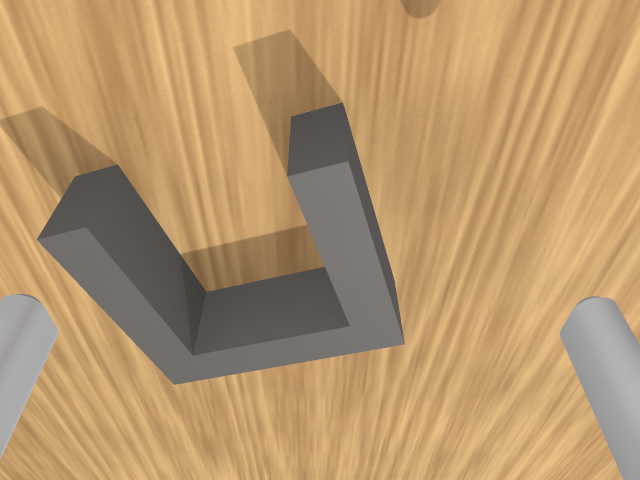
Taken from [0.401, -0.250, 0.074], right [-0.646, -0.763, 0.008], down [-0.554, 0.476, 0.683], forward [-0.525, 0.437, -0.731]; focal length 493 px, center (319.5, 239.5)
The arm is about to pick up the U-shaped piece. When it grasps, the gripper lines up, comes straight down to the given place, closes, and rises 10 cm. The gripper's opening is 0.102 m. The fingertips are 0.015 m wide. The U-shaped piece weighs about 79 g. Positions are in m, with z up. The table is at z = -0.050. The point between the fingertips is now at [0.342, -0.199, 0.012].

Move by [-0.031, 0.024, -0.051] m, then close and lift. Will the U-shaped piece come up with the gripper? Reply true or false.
false

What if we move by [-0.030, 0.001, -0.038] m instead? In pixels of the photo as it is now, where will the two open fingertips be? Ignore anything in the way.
[199, 260] and [551, 262]

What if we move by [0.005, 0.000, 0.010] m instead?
[7, 346] and [574, 347]
